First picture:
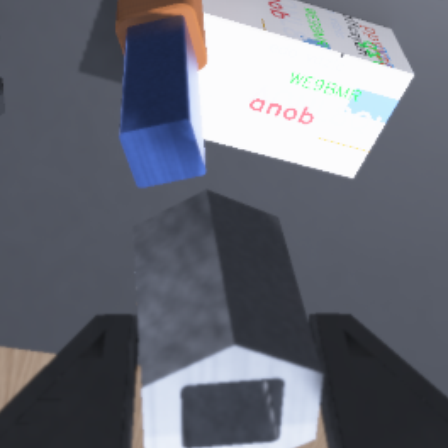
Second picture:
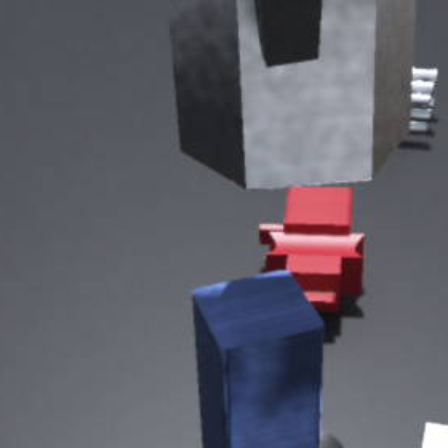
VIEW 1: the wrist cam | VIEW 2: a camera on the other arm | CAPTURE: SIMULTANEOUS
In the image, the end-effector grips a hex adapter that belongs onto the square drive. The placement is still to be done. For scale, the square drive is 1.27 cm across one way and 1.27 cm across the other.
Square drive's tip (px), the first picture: (163, 154)
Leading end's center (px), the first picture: (205, 251)
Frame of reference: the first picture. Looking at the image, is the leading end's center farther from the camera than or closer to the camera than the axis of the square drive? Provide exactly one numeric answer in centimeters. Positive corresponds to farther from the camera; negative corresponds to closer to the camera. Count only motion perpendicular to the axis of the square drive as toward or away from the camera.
0.6
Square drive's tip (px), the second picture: (256, 307)
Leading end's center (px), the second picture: (295, 143)
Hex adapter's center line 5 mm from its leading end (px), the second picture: (294, 101)
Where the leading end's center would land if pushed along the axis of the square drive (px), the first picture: (200, 177)
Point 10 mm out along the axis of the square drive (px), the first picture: (163, 193)
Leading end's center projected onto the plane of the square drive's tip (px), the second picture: (294, 273)
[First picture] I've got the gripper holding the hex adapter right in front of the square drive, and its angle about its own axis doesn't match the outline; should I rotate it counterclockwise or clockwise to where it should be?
Rotate it 14° counterclockwise.
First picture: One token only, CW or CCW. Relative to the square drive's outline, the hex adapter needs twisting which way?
CCW
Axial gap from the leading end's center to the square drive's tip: 1.8 cm
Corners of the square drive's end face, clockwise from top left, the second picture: (189, 289), (287, 268), (326, 326), (221, 350)
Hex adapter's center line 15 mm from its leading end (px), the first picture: (217, 327)
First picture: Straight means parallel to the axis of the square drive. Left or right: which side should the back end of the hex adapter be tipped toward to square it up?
Left
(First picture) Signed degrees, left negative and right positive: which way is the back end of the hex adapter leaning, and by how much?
+4°
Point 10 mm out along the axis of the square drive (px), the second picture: (254, 236)
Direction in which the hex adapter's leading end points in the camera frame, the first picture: [-0.08, -0.50, 0.86]
